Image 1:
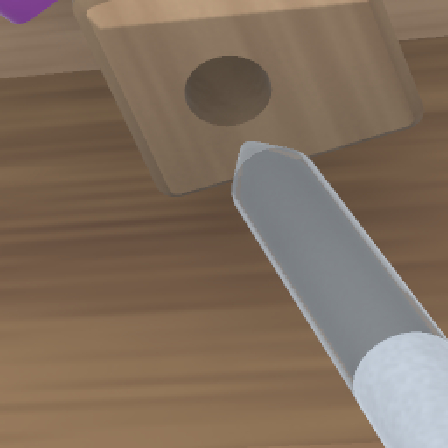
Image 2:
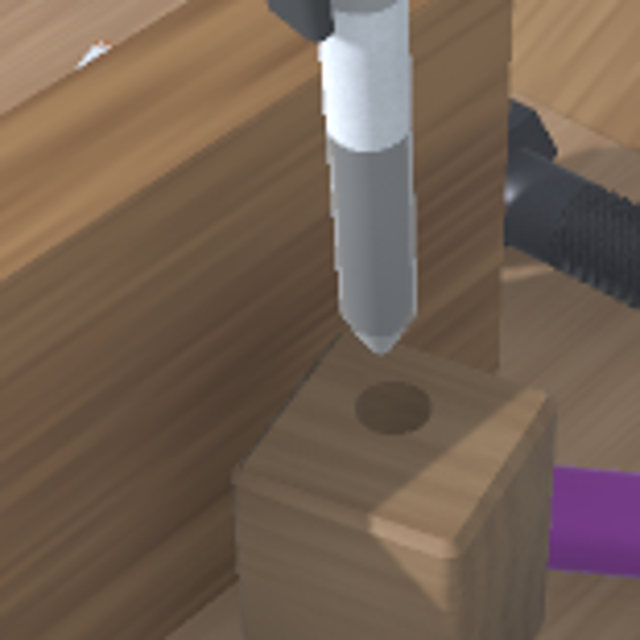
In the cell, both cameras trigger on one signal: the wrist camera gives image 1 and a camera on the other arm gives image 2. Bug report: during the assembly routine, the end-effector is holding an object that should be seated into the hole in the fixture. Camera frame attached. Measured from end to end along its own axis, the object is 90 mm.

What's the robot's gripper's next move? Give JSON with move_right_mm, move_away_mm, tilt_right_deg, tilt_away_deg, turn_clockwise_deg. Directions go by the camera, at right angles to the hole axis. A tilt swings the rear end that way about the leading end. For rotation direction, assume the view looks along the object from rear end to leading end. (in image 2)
{"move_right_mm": 1.6, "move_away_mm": -0.1, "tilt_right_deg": 2, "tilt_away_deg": 12, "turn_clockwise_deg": 0}
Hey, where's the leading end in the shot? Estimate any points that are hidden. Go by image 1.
(250, 150)
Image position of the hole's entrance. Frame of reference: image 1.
(228, 91)
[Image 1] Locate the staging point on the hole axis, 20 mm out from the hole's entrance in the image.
(253, 189)
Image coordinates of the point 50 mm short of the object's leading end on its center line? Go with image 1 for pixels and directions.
(435, 418)
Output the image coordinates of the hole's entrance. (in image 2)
(393, 408)
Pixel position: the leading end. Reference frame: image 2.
(381, 346)
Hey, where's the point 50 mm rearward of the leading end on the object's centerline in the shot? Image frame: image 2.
(366, 86)
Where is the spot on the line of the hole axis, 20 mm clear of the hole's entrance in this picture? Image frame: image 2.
(393, 294)
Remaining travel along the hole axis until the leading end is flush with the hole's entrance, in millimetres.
11 mm
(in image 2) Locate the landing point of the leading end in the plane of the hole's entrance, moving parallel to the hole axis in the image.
(381, 407)
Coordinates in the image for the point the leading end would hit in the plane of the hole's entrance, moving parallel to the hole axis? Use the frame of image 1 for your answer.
(236, 98)
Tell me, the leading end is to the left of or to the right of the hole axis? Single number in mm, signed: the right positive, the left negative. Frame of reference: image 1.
1
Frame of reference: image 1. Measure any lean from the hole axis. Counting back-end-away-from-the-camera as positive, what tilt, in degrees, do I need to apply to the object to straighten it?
5 degrees
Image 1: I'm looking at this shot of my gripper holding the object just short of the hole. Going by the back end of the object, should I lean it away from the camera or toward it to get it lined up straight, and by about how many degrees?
Away from the camera, 5°
